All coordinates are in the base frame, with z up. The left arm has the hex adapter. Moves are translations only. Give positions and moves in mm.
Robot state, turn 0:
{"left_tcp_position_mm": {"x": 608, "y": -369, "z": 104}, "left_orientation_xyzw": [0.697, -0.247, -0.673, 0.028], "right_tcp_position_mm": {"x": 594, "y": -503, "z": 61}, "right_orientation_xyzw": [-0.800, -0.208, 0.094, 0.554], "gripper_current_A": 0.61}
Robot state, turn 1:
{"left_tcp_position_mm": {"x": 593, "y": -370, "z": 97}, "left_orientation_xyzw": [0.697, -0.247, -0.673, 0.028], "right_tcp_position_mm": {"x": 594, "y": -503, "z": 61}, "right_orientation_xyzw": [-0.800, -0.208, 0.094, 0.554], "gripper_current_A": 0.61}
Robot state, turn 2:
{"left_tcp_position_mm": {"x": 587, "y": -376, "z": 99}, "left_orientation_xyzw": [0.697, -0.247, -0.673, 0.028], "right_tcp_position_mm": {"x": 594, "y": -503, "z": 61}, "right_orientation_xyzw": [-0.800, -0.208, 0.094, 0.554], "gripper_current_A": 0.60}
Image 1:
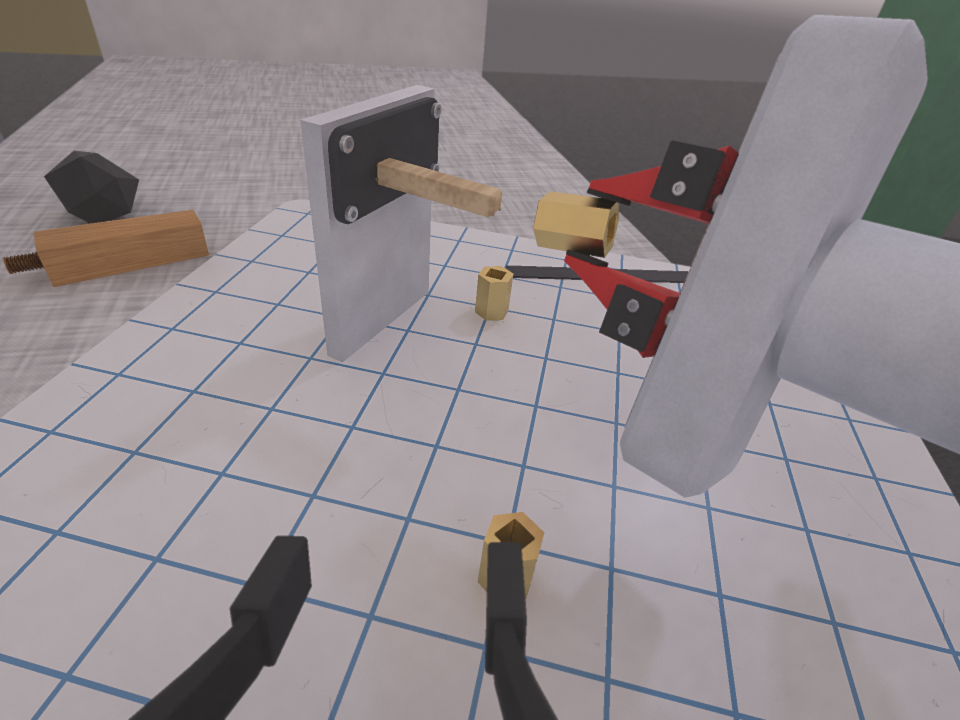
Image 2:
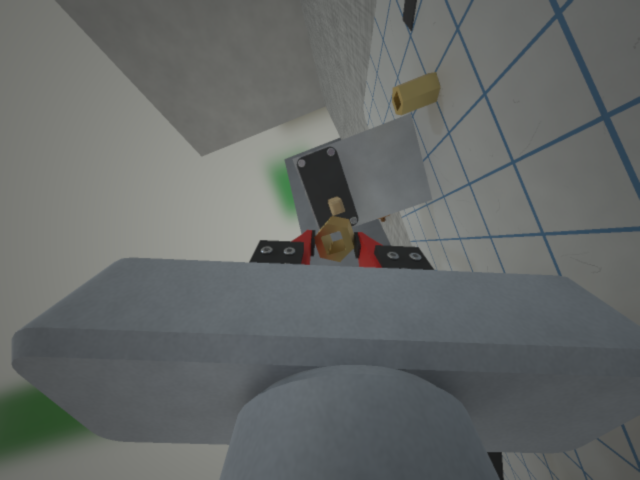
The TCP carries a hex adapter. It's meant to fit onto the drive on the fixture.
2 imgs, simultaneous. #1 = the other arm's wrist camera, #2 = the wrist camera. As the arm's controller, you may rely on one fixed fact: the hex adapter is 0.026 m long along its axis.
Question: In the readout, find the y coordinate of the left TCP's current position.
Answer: -376
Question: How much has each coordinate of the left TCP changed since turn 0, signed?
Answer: {"x": -21, "y": -7, "z": -5}
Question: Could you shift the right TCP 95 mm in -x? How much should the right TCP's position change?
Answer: {"x": -95, "y": 0, "z": 0}
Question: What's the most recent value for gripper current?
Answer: 0.60 A
